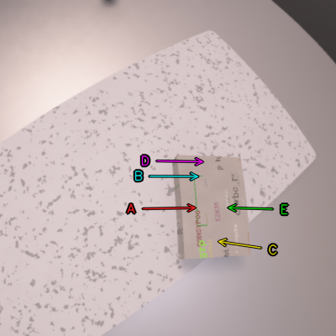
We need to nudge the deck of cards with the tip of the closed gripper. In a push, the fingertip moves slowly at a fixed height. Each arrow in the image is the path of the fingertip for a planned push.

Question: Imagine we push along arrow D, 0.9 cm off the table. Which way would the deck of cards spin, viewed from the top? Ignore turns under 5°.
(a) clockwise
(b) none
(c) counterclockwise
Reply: a
